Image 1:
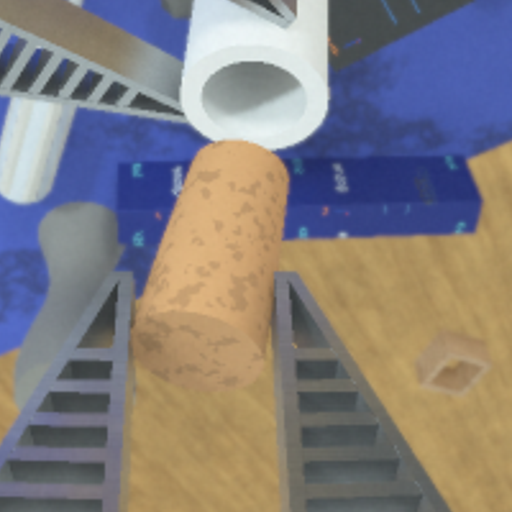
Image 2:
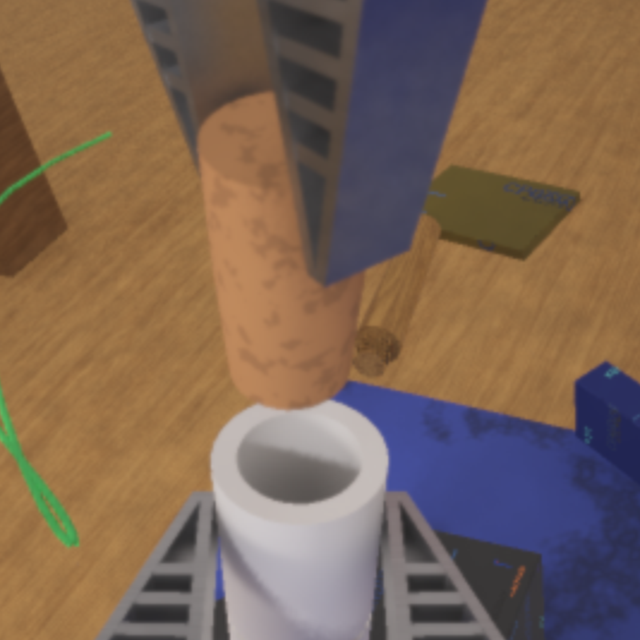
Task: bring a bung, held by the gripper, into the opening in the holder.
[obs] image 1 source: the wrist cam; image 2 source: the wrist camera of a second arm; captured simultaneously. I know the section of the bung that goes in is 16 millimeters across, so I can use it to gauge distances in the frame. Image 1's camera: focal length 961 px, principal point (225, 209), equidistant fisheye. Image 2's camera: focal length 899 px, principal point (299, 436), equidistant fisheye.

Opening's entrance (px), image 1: (253, 100)
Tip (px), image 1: (239, 175)
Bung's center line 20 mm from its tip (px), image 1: (213, 282)
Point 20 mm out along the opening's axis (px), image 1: (246, 197)
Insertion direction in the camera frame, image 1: [0.07, -0.77, 0.63]
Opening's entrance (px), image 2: (299, 456)
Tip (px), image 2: (289, 363)
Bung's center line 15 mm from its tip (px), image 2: (289, 267)
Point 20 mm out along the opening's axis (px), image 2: (299, 337)
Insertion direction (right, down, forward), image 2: [0.00, 0.71, 0.71]
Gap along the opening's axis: 17.8 mm
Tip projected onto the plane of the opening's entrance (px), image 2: (290, 467)
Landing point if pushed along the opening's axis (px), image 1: (246, 90)
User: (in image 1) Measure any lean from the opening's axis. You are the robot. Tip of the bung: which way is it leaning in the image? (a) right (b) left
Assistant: a
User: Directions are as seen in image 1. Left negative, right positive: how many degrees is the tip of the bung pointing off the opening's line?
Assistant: 7°
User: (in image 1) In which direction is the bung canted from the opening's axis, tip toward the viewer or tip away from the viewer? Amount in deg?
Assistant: 4 deg away
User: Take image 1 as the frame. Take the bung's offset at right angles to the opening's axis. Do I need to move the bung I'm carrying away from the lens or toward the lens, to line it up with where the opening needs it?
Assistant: I need to move it away from the lens.
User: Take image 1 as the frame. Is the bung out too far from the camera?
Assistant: No
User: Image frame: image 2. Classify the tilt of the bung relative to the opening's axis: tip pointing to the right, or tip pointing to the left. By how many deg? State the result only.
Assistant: 0 deg
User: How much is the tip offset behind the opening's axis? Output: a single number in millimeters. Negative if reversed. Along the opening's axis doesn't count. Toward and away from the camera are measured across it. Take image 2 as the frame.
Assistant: -2.1
